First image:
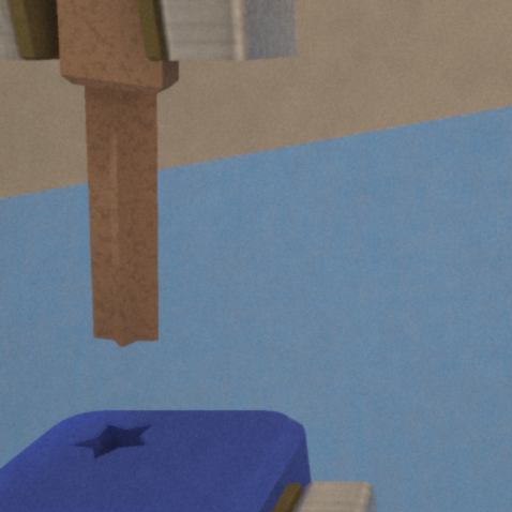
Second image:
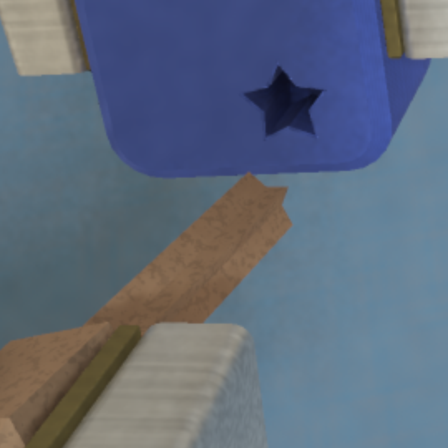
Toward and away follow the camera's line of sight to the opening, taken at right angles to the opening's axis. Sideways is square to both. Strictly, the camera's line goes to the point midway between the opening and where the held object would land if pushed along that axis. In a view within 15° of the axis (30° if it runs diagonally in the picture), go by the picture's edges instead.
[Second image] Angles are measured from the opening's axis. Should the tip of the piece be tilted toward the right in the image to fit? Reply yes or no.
no
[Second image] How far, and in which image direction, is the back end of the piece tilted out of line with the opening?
9° to the left
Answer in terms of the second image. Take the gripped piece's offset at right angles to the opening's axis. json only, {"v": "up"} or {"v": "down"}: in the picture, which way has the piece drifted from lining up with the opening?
{"v": "down"}
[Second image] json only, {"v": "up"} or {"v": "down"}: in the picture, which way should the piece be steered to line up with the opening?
{"v": "up"}
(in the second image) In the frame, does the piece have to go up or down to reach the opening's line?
It has to go up in the frame.
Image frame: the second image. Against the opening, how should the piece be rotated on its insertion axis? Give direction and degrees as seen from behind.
Clockwise 14°
